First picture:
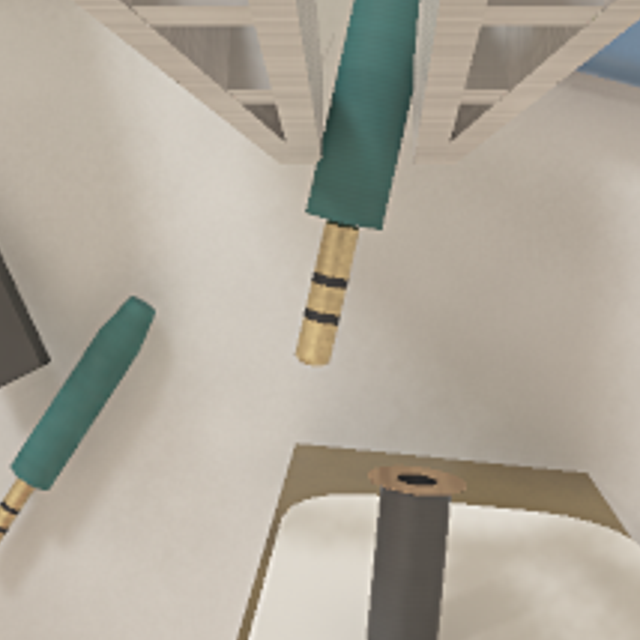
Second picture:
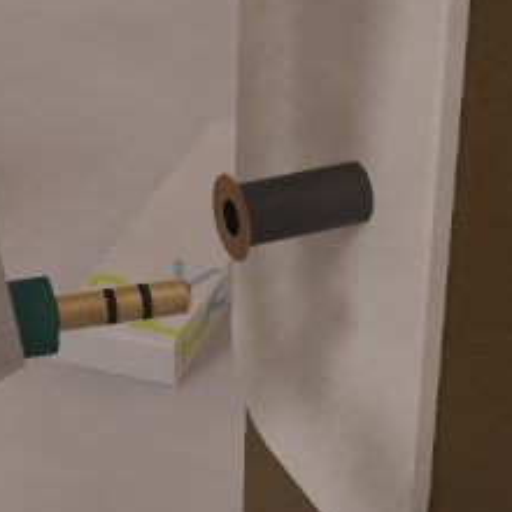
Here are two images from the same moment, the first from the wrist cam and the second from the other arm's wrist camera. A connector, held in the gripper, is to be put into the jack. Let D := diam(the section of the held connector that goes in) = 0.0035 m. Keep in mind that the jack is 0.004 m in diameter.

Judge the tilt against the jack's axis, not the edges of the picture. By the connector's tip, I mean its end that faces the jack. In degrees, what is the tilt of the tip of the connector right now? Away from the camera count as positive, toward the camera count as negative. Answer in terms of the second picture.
-6°
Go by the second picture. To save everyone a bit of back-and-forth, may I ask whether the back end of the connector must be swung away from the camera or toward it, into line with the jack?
Toward
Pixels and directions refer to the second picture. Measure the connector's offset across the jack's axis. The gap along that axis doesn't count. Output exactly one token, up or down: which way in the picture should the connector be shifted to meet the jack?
up
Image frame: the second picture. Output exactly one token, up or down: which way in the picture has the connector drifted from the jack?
down
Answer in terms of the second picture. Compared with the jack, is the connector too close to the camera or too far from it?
Too close
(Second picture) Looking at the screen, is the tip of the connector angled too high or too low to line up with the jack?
Too low
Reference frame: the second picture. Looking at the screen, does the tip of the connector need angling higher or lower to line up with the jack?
Higher
